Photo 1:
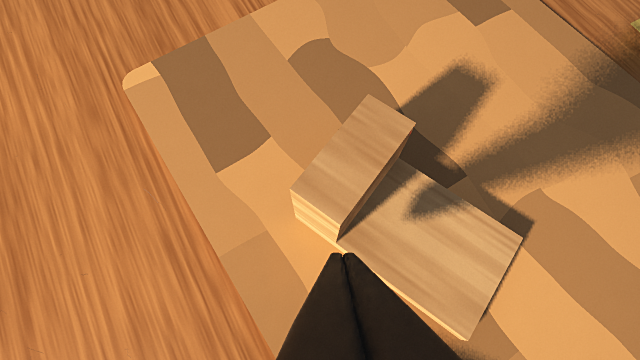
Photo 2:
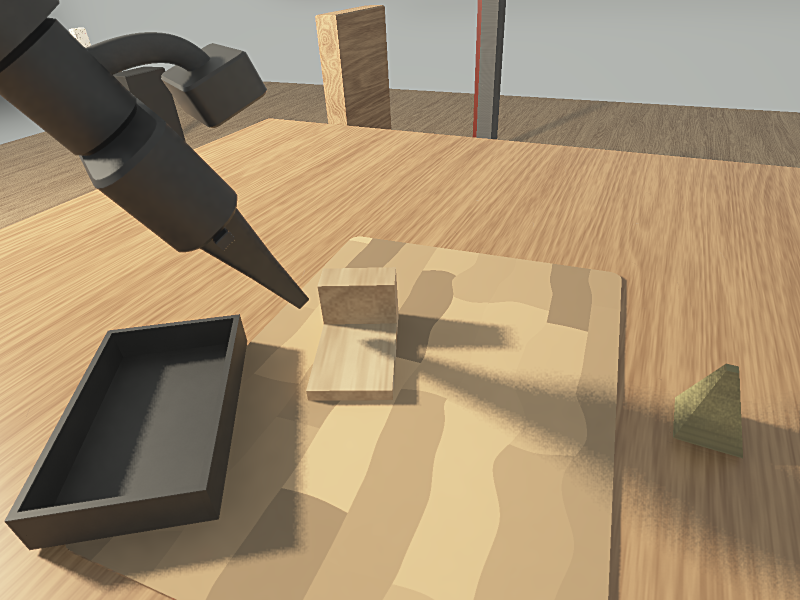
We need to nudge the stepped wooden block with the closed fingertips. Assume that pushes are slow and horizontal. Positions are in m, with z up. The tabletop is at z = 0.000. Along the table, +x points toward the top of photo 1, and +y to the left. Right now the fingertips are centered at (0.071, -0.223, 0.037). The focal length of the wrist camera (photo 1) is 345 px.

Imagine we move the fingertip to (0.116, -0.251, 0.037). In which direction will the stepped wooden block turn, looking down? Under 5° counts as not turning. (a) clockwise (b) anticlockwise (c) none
c
